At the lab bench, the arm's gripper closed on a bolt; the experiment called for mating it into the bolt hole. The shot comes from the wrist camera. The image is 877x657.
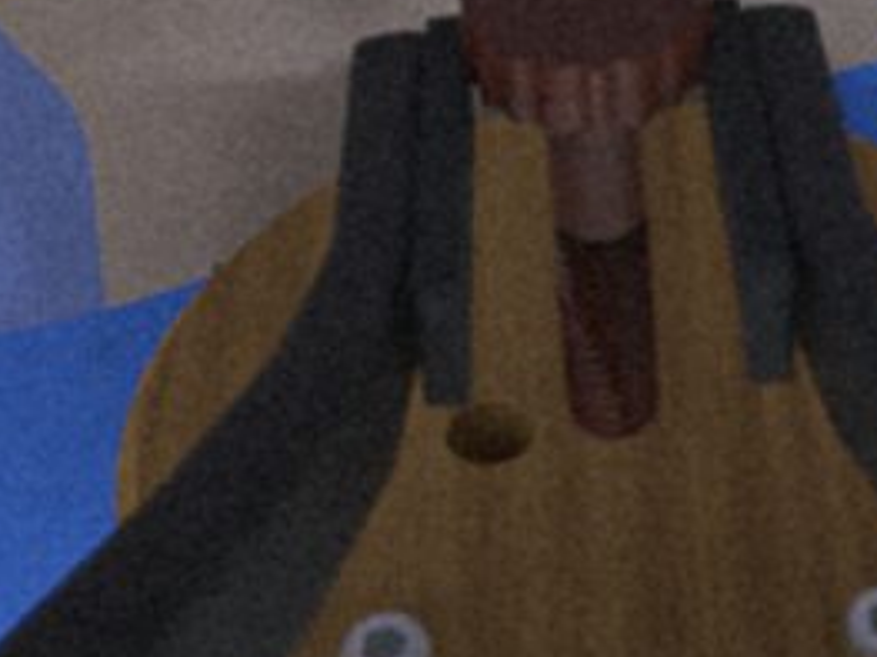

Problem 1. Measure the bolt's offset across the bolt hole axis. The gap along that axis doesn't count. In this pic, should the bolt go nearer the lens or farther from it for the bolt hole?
Farther

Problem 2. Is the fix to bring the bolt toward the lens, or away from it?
Away from the lens, 7 mm.

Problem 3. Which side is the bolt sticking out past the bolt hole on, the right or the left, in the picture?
right

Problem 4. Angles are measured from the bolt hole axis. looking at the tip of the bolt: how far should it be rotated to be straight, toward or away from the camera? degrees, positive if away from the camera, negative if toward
-5°
